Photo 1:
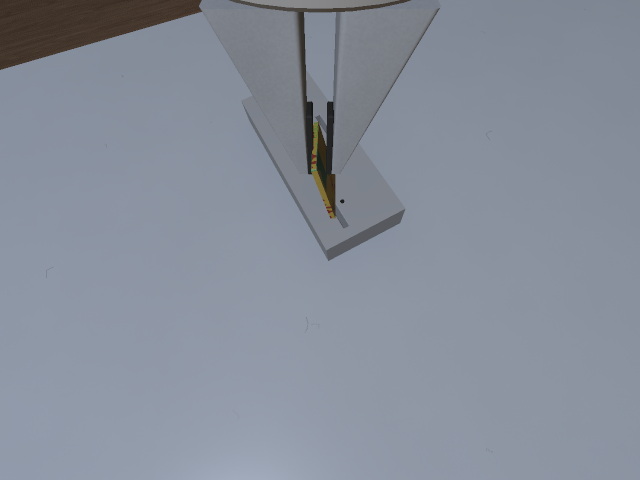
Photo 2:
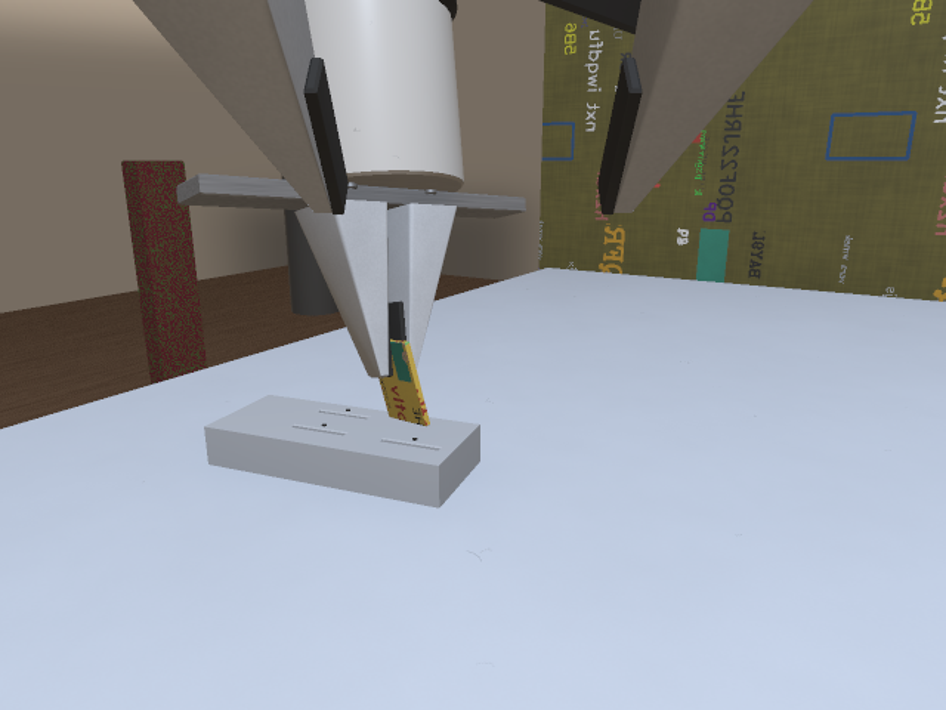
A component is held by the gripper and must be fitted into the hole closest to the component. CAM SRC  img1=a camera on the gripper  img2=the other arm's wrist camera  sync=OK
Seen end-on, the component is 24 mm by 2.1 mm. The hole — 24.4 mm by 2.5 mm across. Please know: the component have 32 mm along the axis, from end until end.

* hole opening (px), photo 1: (333, 205)
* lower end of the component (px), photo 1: (333, 196)
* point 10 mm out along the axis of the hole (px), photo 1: (332, 195)
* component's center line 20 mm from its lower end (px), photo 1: (322, 166)
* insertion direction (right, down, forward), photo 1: [0.08, 0.36, 0.93]
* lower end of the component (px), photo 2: (409, 420)
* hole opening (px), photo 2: (409, 443)
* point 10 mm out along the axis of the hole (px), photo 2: (408, 419)
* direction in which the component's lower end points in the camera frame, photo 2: [0.22, 0.94, 0.27]
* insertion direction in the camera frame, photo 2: [0.00, 0.96, 0.27]
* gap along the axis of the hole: 9 mm
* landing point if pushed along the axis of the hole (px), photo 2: (409, 443)
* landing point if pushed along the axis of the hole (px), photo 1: (334, 205)
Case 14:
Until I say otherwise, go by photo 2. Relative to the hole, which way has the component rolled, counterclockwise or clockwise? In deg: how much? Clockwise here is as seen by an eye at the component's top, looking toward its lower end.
28 degrees clockwise
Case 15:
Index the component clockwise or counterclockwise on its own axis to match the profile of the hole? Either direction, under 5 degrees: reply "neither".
counterclockwise
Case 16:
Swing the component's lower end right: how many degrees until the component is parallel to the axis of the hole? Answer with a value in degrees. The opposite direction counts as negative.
-12
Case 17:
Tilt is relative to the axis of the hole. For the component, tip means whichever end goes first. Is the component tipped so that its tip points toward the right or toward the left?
Its tip points toward the right.
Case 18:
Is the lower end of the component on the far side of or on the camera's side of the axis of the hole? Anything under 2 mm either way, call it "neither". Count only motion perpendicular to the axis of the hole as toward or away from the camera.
neither
